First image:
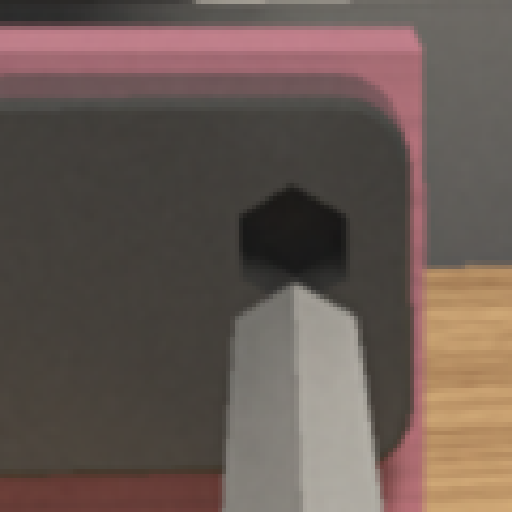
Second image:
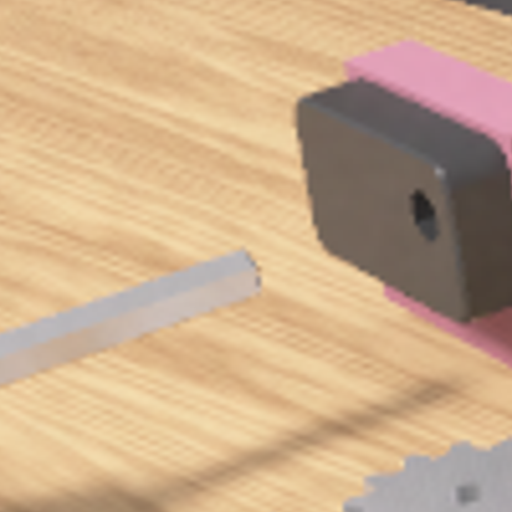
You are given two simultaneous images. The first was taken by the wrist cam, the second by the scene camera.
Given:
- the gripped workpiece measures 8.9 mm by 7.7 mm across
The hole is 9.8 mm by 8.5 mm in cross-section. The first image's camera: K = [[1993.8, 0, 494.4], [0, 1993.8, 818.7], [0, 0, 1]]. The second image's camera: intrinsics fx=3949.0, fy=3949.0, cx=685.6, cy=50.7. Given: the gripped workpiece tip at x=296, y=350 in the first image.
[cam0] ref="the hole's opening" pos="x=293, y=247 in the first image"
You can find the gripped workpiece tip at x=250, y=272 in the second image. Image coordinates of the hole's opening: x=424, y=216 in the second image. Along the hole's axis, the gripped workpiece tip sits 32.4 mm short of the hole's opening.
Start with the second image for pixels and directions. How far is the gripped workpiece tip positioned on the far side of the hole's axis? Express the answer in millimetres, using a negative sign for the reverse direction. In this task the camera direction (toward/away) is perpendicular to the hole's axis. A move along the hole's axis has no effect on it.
-0.3
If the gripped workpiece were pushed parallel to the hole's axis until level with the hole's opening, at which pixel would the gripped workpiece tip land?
x=423, y=211
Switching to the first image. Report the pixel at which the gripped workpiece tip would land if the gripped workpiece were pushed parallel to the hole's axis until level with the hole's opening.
x=292, y=236
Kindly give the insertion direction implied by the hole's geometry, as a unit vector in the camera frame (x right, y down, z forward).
[-0.10, -0.48, 0.87]
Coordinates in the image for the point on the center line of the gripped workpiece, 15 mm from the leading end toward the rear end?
x=299, y=421
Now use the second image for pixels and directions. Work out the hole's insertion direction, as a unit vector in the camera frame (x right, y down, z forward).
[0.83, -0.29, 0.47]
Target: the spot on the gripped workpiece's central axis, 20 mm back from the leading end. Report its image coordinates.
x=139, y=311
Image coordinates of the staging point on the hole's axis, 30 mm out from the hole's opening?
x=264, y=272
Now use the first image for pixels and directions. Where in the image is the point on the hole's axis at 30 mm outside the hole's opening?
x=297, y=353
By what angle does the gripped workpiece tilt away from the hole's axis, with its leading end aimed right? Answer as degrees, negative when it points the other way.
0.0
